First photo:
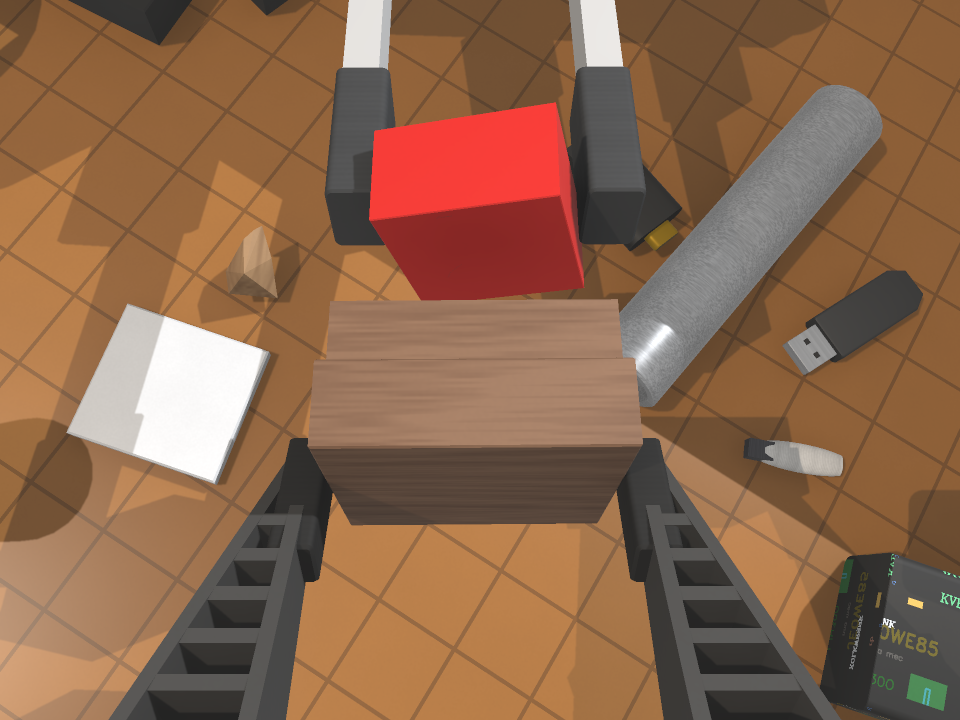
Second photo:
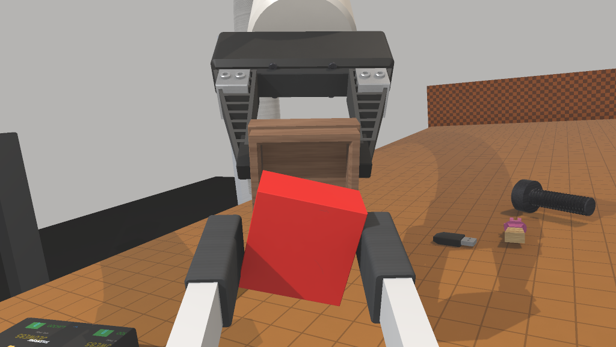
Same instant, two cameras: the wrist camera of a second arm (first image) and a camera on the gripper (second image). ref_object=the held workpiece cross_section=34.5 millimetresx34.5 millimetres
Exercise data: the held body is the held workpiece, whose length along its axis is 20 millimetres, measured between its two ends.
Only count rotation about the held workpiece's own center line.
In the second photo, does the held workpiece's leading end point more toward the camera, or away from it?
Away

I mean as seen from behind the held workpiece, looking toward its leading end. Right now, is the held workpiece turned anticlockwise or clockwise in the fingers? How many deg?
Clockwise, 14°
